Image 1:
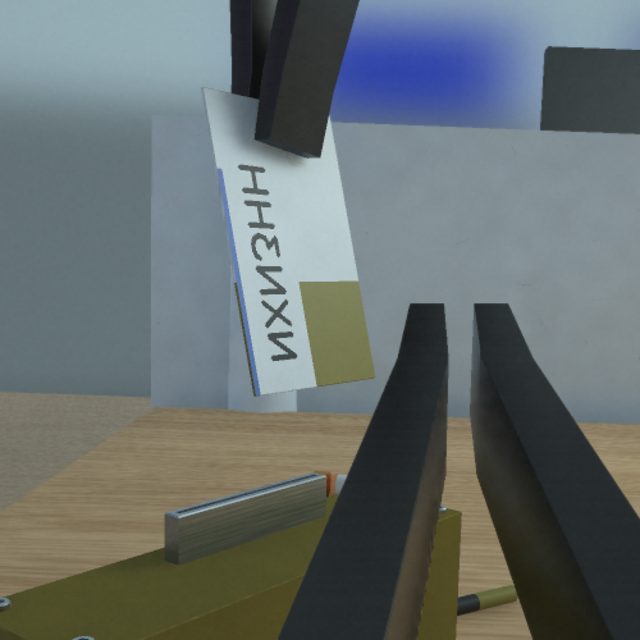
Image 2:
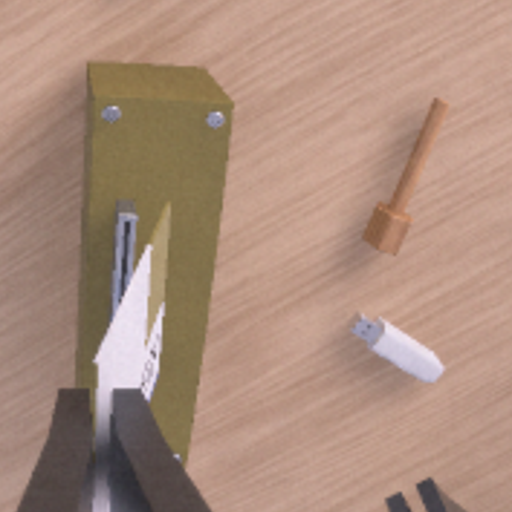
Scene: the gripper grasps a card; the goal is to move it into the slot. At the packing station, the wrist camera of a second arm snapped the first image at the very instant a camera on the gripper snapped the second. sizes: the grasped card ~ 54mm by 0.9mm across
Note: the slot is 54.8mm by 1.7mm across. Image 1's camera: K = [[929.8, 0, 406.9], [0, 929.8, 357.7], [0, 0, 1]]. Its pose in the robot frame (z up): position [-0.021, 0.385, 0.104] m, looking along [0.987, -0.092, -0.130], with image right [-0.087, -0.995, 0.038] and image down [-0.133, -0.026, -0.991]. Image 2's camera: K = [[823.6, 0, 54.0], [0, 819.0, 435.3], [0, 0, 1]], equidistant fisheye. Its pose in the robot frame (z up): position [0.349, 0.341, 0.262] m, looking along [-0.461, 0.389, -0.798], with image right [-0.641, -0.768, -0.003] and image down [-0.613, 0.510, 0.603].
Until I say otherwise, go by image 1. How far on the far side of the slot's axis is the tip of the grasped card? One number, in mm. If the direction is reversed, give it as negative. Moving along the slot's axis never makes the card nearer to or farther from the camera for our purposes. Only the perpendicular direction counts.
7.9

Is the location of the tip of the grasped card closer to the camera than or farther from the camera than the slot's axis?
Farther

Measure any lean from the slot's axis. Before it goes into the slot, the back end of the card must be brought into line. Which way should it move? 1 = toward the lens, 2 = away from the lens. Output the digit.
1

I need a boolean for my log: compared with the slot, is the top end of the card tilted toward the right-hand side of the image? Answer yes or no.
no

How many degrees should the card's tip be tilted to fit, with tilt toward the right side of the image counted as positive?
-11°

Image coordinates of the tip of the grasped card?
(319, 386)

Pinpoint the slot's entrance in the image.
(252, 492)

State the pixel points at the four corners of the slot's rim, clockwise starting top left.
(177, 511), (312, 474), (316, 475), (181, 513)

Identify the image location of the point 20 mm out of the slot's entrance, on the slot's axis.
(253, 424)

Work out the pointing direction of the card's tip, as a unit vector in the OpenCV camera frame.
[0.17, 0.98, -0.03]

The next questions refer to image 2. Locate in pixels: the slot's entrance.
(121, 300)

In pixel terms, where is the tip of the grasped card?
(163, 291)

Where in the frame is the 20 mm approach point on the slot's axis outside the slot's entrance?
(126, 331)

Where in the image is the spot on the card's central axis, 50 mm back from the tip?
(128, 385)

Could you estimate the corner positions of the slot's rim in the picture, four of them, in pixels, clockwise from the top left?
(124, 222), (130, 223), (119, 370), (114, 370)

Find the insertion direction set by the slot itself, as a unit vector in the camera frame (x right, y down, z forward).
[0.00, -0.60, 0.80]

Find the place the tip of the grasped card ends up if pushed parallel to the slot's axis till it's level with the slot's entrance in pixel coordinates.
(152, 248)

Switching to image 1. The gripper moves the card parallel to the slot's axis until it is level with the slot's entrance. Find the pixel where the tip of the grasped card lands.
(316, 485)

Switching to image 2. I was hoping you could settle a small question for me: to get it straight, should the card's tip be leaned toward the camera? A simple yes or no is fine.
Yes

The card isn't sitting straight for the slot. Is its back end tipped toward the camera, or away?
Toward

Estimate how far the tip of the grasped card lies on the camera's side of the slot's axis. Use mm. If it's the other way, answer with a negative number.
16.1

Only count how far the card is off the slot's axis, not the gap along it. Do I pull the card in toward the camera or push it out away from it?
Push it out away from the camera, 16.1 mm.
